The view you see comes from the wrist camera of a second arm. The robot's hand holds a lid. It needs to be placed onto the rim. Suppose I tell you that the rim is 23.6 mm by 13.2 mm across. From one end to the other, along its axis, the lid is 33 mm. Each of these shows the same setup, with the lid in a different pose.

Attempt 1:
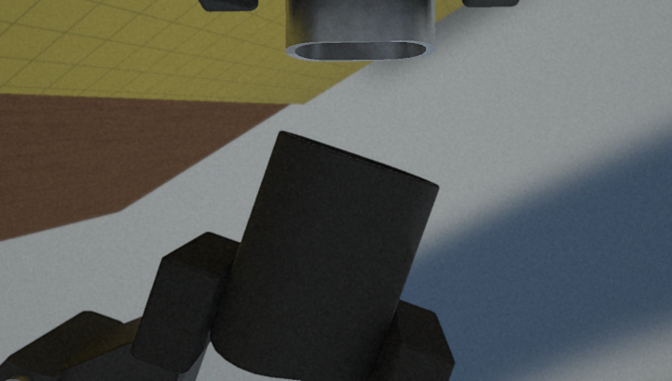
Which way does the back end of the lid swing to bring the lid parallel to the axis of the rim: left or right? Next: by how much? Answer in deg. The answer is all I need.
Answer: right, 20 degrees
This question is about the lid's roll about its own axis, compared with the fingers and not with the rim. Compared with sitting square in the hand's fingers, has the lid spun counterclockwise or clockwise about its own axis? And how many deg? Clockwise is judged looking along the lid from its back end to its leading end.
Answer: clockwise, 25 degrees
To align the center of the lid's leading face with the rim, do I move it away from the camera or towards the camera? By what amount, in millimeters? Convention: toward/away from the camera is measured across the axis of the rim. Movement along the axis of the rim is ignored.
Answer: towards, 0.4 mm
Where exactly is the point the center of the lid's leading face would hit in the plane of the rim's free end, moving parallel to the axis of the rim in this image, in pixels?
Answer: (360, 52)
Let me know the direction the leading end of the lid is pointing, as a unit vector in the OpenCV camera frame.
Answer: [0.33, -0.94, -0.04]

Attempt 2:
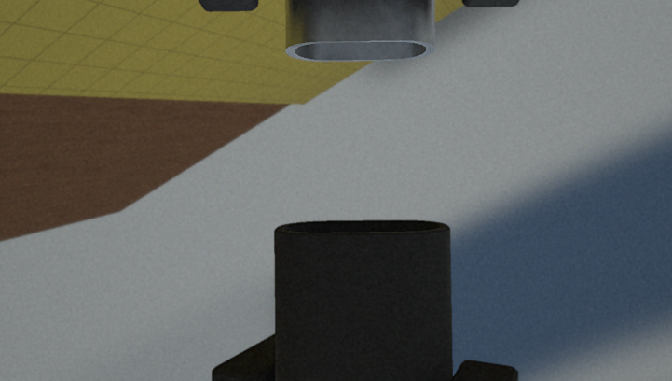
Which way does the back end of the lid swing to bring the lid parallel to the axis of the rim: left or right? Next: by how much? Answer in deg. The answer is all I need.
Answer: 0 degrees
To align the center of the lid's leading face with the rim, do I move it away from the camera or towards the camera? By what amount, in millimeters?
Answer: 0.0 mm
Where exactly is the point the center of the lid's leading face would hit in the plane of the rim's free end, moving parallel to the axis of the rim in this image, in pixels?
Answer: (359, 51)
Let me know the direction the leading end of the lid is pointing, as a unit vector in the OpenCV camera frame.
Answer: [-0.01, -1.00, 0.02]

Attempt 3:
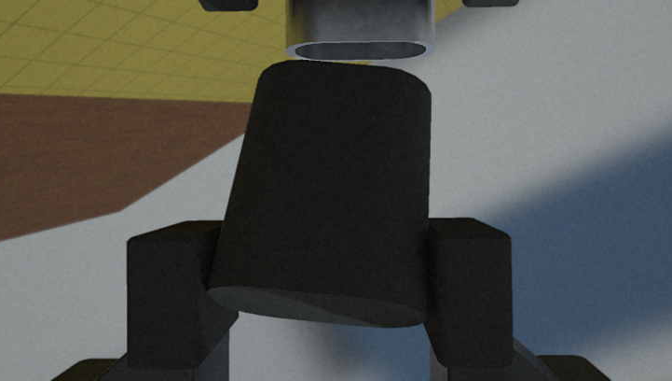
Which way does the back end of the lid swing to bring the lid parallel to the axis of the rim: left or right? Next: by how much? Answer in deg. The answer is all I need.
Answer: right, 6 degrees
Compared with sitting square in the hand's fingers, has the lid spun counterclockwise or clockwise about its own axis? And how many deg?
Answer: clockwise, 1 degree
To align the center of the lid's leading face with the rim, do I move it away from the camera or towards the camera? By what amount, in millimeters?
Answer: 0.0 mm
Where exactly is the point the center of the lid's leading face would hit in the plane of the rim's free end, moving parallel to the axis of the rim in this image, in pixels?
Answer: (344, 52)
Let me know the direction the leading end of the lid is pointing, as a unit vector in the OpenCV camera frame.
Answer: [0.10, -0.87, 0.49]

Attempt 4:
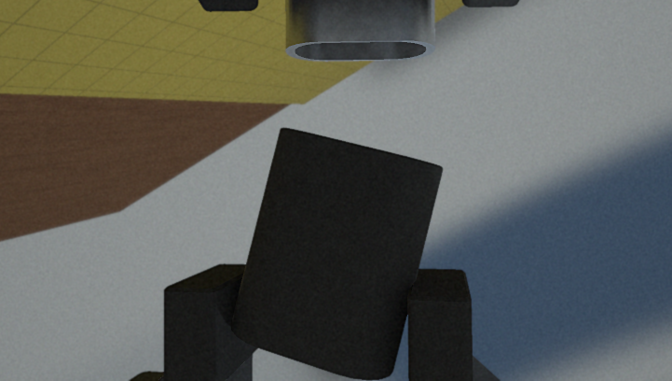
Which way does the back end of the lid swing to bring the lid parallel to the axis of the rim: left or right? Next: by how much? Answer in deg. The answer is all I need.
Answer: right, 15 degrees
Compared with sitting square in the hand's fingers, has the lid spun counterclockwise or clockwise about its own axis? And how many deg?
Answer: 0 degrees
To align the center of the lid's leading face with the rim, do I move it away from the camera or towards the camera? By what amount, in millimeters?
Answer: towards, 3.1 mm
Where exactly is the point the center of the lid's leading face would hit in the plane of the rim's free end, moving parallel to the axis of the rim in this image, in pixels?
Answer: (360, 56)
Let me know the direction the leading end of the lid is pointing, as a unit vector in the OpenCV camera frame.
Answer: [0.24, -0.97, 0.02]

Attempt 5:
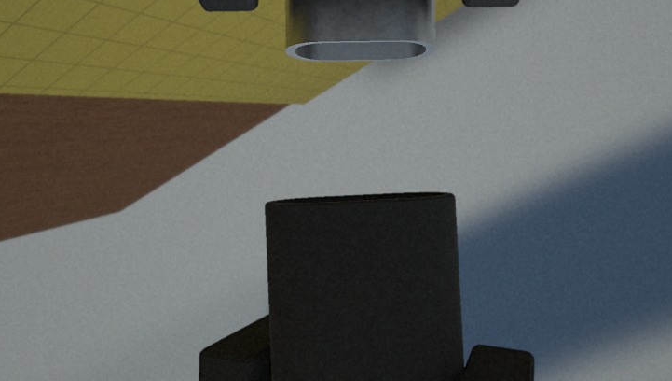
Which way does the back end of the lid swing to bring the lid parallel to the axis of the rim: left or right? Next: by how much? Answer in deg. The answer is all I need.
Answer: left, 2 degrees
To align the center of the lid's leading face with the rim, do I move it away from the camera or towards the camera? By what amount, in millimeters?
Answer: away, 5.8 mm
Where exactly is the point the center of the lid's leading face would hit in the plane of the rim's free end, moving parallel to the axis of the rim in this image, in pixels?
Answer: (357, 42)
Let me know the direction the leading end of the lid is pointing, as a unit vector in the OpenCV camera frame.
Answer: [-0.05, -1.00, 0.03]

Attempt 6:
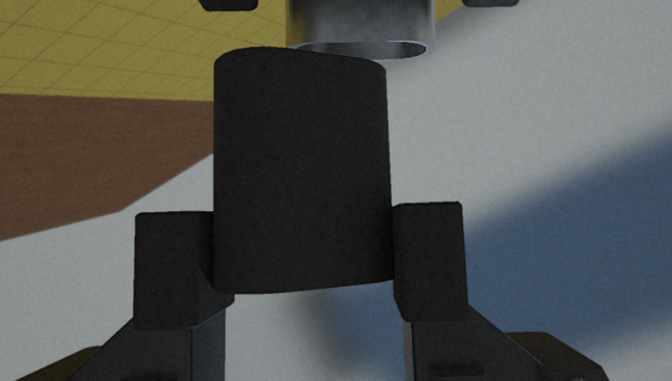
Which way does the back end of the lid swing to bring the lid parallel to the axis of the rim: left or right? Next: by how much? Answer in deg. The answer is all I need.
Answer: left, 1 degree
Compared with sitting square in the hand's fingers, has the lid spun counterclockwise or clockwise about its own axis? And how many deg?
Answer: clockwise, 28 degrees
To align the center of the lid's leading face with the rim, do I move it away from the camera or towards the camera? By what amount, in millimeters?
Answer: towards, 0.5 mm
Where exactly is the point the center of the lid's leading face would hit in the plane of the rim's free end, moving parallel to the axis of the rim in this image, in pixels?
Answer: (302, 52)
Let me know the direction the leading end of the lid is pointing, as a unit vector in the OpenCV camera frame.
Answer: [-0.03, -0.99, 0.13]
